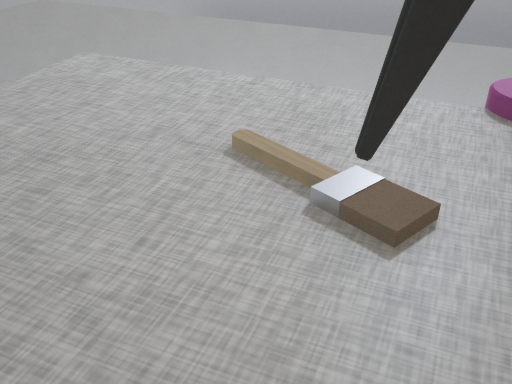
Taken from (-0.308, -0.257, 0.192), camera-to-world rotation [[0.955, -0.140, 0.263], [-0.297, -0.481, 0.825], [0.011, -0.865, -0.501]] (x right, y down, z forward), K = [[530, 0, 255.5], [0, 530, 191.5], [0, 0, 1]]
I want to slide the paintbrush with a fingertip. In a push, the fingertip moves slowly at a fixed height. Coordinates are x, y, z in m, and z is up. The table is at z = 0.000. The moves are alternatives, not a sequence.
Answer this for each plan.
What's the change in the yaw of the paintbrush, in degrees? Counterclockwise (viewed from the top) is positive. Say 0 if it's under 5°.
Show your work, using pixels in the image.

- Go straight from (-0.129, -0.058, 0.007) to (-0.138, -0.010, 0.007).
Center of mass: (334, 184)
Path: (446, 260) to (390, 219)
Looking along the push, its line passes 0.004 m right of the center of mass.
That leaves almost no lever to turn it.
Answer: 0

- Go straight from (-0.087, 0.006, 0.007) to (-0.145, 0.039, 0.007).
Center of mass: (334, 184)
Path: (443, 197) to (346, 185)
Looking along the push, its line passes 0.001 m left of the center of mass.
The fingertip meets that side 54° from head-on, so it slides along it, and the force ends up left of the center of mass.
That turns it clockwise.
Answer: -11

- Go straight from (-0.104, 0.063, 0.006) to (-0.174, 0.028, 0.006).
Center of mass: (334, 184)
Path: (381, 164) to (314, 200)
Looking along the push, its line passes 0.005 m left of the center of mass.
Pushing on the left turns it clockwise.
Answer: -28

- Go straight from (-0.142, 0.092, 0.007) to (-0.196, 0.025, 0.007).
Center of mass: (334, 184)
Path: (320, 153) to (286, 205)
Looking along the push, its line passes 0.022 m right of the center of mass.
Pushing on the right turns it counterclockwise.
Answer: 47

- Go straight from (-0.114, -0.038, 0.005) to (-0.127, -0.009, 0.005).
Center of mass: (334, 184)
Path: (447, 240) to (403, 219)
The line of the push goes through the center of mass.
That leaves almost no lever to turn it.
Answer: 0
